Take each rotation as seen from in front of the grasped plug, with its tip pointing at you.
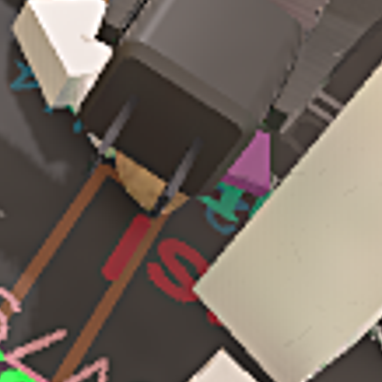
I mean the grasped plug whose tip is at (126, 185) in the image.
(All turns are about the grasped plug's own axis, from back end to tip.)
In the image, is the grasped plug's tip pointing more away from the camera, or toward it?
Toward
